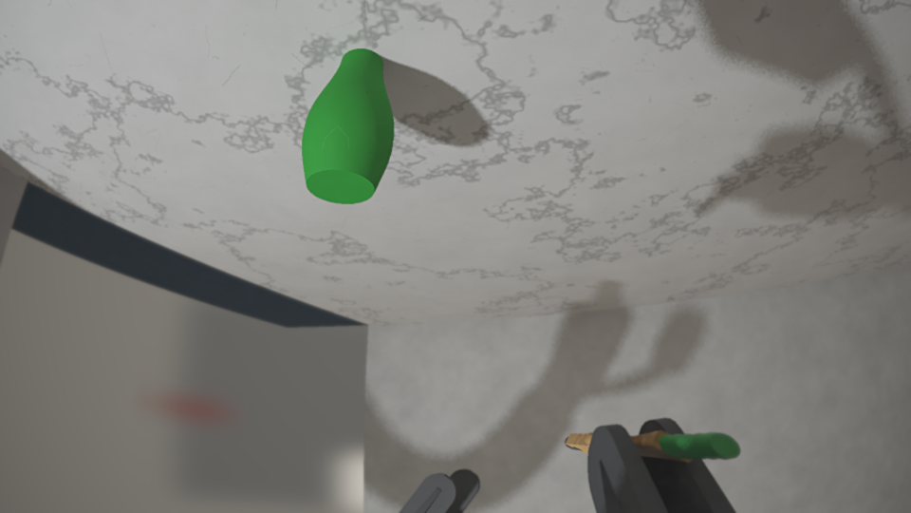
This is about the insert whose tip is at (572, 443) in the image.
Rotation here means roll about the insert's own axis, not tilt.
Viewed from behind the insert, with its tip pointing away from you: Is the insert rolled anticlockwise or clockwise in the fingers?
clockwise
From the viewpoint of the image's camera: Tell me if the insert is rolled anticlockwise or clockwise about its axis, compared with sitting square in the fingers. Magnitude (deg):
29° clockwise
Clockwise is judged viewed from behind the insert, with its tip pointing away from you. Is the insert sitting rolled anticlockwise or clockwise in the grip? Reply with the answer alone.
clockwise
